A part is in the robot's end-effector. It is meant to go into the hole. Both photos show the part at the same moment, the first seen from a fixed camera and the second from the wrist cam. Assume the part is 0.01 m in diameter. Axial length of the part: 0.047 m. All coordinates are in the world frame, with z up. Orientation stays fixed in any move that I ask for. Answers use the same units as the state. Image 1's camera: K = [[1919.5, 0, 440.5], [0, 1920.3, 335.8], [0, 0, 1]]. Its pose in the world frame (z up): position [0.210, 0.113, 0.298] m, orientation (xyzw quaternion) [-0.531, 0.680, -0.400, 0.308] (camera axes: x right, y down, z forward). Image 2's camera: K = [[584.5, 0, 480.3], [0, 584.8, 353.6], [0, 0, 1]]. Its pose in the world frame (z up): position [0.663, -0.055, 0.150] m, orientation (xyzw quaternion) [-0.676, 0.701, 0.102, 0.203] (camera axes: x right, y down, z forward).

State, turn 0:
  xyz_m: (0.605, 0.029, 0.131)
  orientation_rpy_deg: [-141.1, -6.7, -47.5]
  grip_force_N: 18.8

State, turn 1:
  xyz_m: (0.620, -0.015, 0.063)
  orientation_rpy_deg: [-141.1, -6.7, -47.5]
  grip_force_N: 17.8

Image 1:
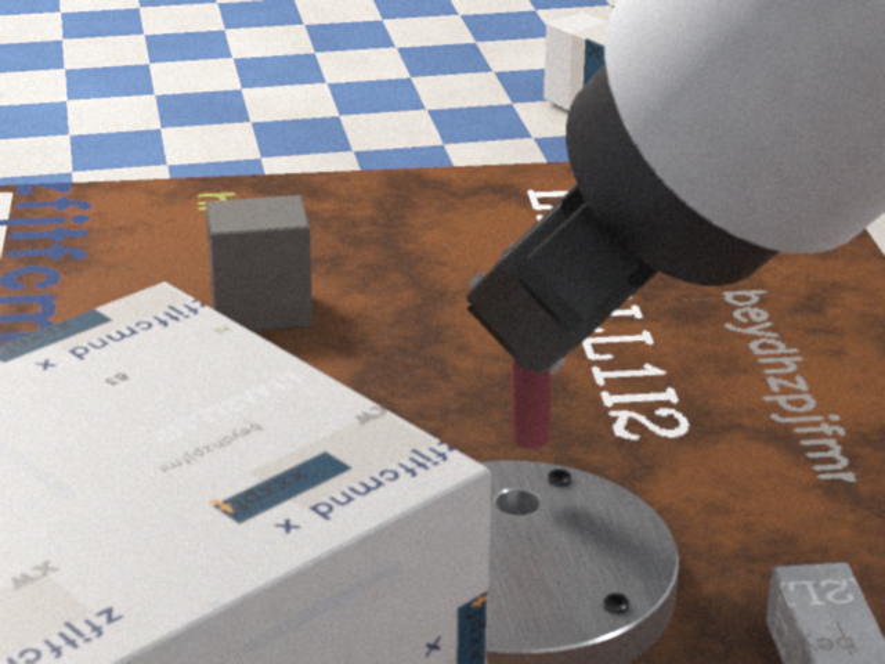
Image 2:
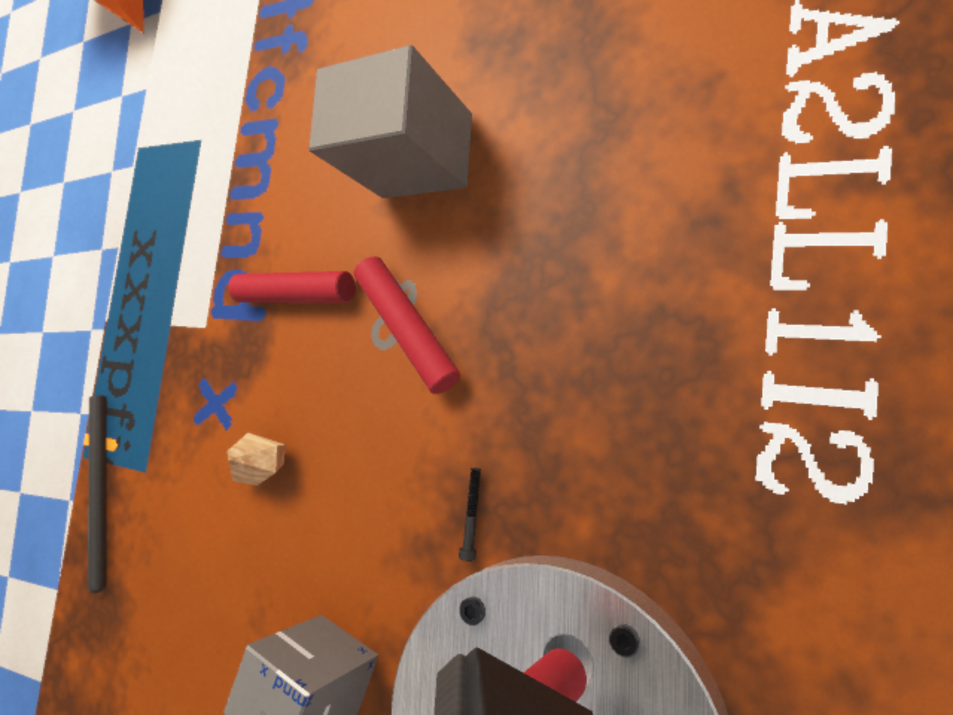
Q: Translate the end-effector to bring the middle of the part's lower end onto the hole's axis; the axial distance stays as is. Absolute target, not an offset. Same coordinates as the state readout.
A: (0.616, -0.011, 0.063)
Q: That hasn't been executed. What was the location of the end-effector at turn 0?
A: (0.605, 0.029, 0.131)
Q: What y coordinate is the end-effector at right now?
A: -0.015 m
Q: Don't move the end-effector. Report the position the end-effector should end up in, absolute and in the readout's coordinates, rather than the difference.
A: (0.620, -0.015, 0.063)
